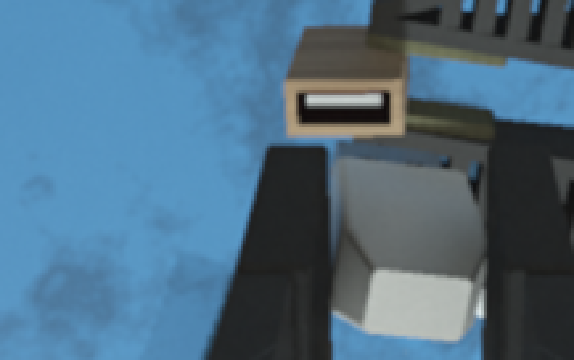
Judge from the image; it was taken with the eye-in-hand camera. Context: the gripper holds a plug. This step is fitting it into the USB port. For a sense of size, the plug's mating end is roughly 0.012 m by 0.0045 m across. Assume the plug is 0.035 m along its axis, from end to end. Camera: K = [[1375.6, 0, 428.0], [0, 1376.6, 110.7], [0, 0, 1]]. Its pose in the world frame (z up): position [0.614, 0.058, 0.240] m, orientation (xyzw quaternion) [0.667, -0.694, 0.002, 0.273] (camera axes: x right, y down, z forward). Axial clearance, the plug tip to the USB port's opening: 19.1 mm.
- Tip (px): (384, 163)
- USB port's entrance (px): (344, 108)
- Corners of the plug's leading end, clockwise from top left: (335, 138), (438, 152), (431, 187), (329, 174)
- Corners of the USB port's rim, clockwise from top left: (295, 91), (391, 90), (392, 125), (297, 126)
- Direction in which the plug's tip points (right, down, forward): [-0.12, -0.34, 0.93]
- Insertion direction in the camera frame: [0.02, -0.35, 0.94]
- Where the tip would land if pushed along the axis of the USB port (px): (392, 105)
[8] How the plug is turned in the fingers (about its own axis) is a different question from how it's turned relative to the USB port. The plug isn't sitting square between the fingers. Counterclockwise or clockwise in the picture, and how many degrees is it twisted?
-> Clockwise, 10°
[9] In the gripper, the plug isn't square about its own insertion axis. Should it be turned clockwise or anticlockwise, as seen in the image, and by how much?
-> anticlockwise, 10°
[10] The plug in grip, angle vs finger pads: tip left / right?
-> Left
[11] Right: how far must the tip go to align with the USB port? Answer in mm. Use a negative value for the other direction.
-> -6.0
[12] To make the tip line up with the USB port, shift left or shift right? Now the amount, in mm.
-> Left, 6.0 mm
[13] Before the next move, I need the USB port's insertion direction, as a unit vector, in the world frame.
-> [-0.02, -0.40, -0.91]
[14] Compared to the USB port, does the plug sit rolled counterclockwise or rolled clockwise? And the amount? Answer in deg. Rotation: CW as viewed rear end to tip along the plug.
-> Clockwise, 12°
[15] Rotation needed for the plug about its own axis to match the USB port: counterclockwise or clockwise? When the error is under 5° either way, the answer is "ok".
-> Counterclockwise
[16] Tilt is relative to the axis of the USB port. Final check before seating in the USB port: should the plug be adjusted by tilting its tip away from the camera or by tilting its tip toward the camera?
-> It should be adjusted by tilting its tip 2° toward the camera.
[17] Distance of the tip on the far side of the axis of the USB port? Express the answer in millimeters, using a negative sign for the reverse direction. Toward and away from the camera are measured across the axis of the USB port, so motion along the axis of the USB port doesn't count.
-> -1.6
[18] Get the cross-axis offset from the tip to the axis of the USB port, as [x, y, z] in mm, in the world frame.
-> [-0.7, 5.6, -2.5]
